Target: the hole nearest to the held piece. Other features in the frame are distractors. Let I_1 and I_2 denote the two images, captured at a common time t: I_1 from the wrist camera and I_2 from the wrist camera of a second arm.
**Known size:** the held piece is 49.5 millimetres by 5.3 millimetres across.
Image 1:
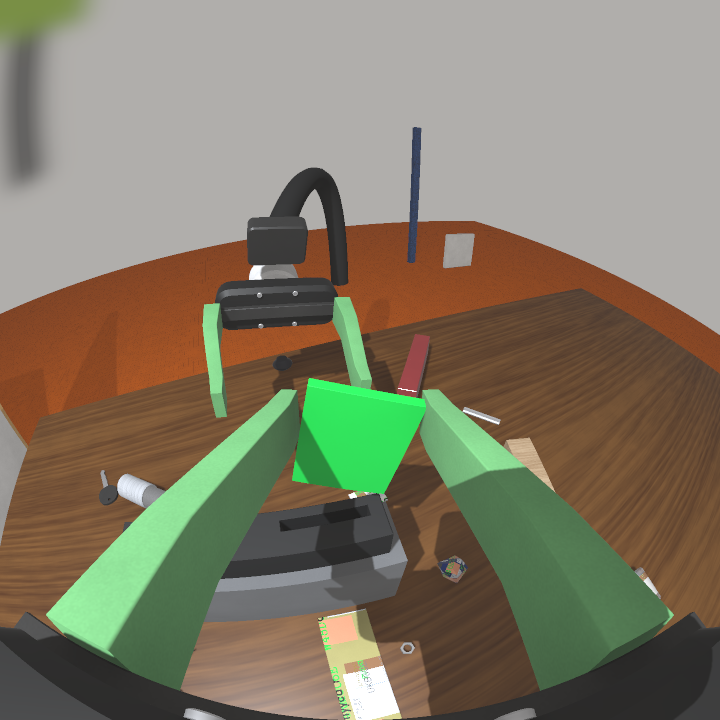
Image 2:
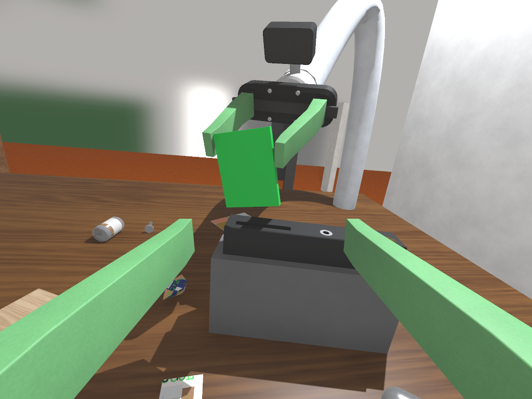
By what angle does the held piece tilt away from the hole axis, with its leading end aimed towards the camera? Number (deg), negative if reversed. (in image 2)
3
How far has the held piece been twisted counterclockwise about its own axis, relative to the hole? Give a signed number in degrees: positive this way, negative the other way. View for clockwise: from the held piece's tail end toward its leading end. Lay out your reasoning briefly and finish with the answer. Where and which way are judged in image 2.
Across its leading end, its midline runs from [227, 206] to [280, 205]
Matched to the hole, that would run from [225, 208] to [280, 203]
So it's rolled about 14° clockwise
Answer: -14
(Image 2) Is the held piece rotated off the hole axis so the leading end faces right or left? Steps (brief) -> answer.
Leading end at [252, 206]
50 mm back along its center line: [244, 148]
If it were straight, that would be at [257, 148]
The difference has a component of 13.9 px left
At about 1.22 px/mm, that's 13.9 / 1.22 = 11.4 mm
Its tail end leans asin(11.4 / 50) = 13° that way, so its leading end points right
Answer: right
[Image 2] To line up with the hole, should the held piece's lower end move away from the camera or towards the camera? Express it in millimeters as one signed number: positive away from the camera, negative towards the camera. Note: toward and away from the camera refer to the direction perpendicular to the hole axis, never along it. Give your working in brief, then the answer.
Image 2: leading end at [252, 206], hole at [263, 225]
Image 1: leading end at [338, 484], hole at [324, 518]
Let g be the gap along the axis, d the offset away from image 2's camera, and s the offset to the right in image 2
s ≈ -11.0 mm
In image 2 it looks 16.1 mm out along the axis: 0.9 g + 0.43 d + 0.01 s = 16.1
In image 1 it looks 17.1 mm out along the axis: 0.48 g - 0.87 d - 0.07 s = 17.1
Solving: g = 21.4 mm, d = -7.0 mm
Answer: 7.0
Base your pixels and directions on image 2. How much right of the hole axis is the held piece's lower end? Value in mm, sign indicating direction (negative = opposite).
-11.0
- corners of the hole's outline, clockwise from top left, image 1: [279, 520], [367, 504], [371, 515], [280, 531]
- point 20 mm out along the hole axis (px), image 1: [321, 500]
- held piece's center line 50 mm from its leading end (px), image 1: [360, 419]
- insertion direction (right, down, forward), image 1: [0.00, 0.83, 0.56]
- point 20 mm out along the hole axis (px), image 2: [265, 205]
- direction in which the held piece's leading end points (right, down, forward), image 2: [0.13, 0.95, 0.27]
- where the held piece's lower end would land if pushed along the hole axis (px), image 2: [251, 227]
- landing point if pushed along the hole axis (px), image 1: [340, 504]
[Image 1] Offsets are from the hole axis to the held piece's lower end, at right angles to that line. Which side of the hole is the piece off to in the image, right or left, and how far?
Right, 10.0 mm
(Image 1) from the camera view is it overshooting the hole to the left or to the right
to the right
